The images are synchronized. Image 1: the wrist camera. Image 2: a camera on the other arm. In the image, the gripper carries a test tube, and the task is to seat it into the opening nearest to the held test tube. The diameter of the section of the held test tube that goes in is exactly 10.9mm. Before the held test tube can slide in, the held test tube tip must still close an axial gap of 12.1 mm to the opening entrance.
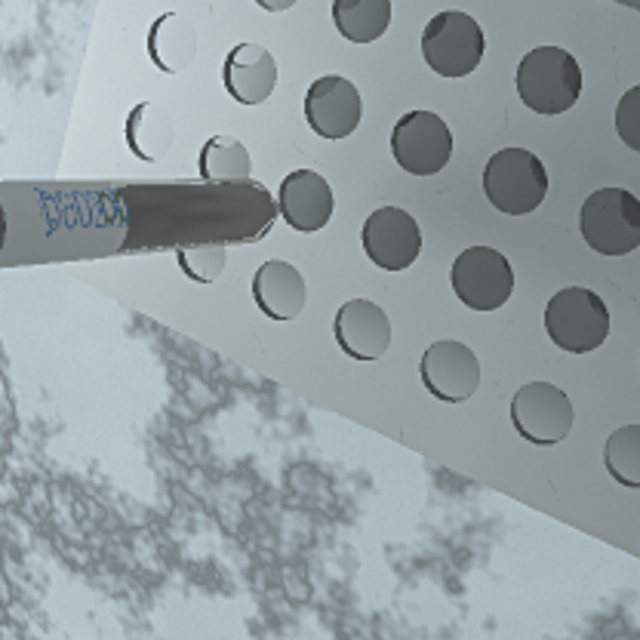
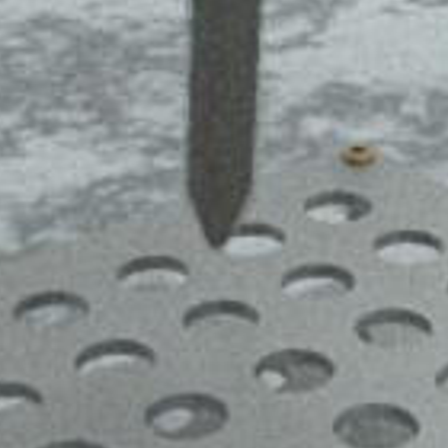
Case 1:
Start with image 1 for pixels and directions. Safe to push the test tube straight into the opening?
No. Swing the test tube's rear end 5.7° down in the image and 3.3° away from the camera, pivoting on its tip. Then push it straight in.
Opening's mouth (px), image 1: (305, 200)
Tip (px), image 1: (273, 209)
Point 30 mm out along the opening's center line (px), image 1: (217, 224)
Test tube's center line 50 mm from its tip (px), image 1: (106, 218)
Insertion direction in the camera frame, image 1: [0.42, -0.14, 0.90]
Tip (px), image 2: (216, 248)
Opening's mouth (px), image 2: (220, 319)
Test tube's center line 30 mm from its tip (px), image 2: (224, 64)
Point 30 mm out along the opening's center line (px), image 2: (212, 135)
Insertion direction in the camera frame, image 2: [0.00, 0.89, 0.46]
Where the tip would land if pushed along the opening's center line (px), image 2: (219, 320)
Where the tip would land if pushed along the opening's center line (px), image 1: (306, 200)
